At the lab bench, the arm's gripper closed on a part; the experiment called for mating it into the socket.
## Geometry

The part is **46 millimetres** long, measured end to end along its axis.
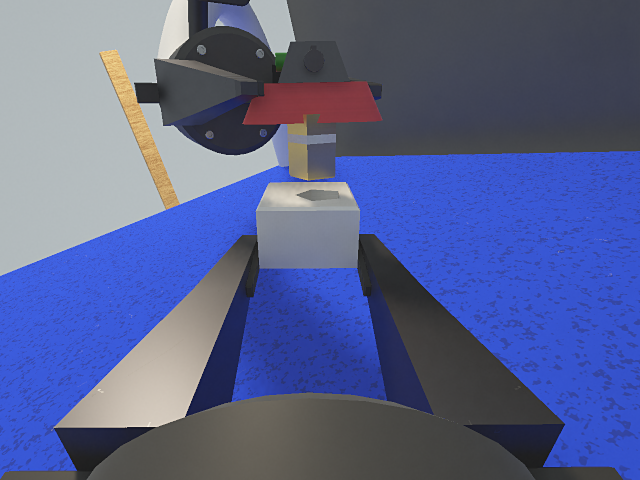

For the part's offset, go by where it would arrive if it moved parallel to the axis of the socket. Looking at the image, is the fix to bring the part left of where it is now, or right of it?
The fix is to bring it right.
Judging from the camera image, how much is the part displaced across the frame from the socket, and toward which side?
2.2 mm toward the left
